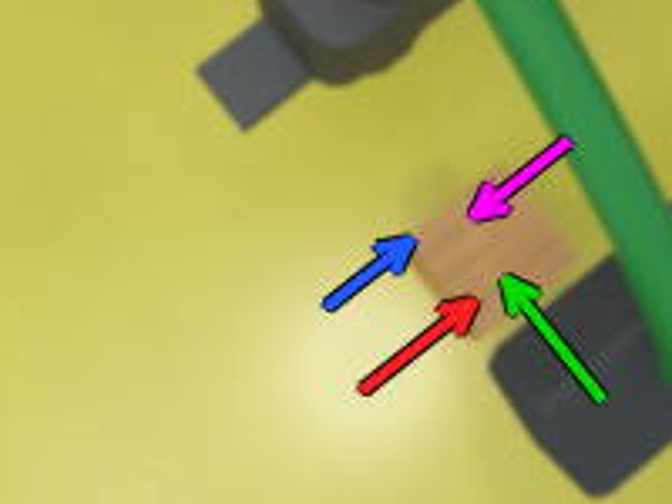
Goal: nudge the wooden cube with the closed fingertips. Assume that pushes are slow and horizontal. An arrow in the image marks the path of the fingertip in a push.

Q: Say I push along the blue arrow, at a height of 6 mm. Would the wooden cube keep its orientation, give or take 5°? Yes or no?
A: No
